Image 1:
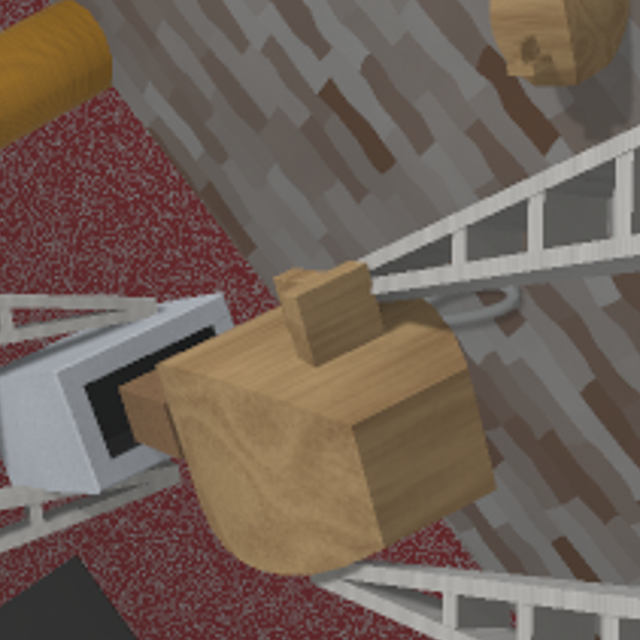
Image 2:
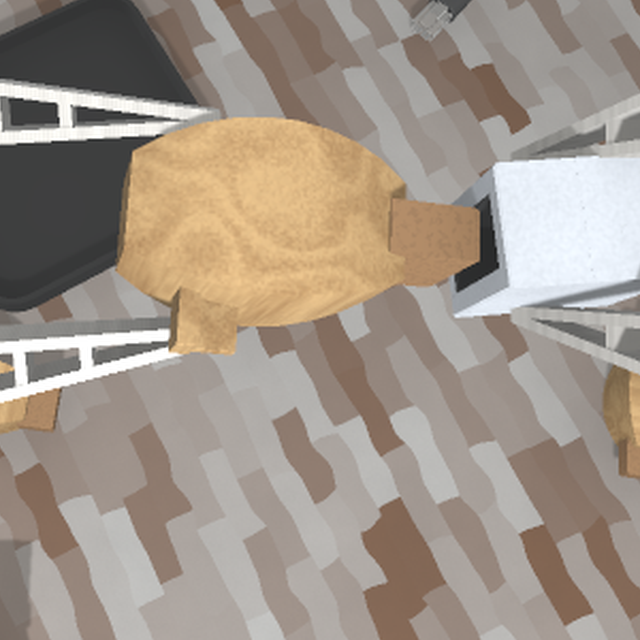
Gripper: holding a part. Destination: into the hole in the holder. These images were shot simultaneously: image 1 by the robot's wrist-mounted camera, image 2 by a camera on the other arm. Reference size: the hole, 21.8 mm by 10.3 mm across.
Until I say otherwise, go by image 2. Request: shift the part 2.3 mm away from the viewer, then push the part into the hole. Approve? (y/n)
No. That move goes the wrong way. Swing the part's rear end 10.0° toward the bottom of the picture and 6.2° away from the viewer, pivoting on its tip. Move the part 2.3 mm toward the viewer. Then guide it straight in.
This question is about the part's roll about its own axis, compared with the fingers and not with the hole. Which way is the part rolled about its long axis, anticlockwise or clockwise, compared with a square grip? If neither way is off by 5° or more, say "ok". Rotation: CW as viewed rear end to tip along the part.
Anticlockwise
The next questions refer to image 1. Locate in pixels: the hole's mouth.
[162, 391]
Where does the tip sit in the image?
[184, 384]
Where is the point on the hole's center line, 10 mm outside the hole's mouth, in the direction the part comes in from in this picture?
[203, 388]
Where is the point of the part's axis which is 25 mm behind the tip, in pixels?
[285, 415]
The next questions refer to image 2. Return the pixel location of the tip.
[454, 250]
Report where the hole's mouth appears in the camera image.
[471, 246]
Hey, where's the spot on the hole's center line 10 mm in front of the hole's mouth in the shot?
[407, 251]
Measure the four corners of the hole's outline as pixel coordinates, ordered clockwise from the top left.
[448, 229], [488, 196], [498, 266], [456, 291]
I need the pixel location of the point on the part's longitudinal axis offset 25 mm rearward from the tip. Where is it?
[298, 232]
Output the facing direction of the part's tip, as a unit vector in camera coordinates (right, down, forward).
[0.98, 0.10, 0.16]
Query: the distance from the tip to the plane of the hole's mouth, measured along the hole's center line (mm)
2.1 mm
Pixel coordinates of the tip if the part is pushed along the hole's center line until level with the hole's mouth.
[467, 249]
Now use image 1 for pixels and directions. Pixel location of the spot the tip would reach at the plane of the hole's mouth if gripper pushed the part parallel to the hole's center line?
[176, 385]
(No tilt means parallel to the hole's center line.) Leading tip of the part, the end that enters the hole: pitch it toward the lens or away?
Toward the lens
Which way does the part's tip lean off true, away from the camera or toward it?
Away
